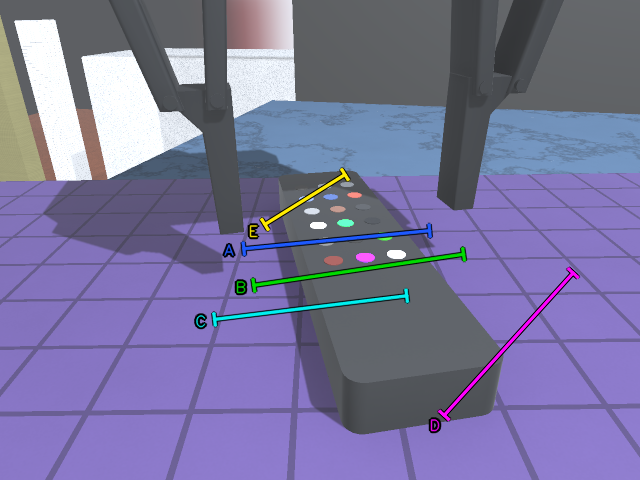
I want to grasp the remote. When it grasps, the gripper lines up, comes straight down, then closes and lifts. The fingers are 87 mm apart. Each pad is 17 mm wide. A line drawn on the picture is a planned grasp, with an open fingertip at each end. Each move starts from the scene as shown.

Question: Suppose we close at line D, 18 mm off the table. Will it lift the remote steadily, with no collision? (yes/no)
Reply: no

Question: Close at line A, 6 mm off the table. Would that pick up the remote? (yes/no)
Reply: yes

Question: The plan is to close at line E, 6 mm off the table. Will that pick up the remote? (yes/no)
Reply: no
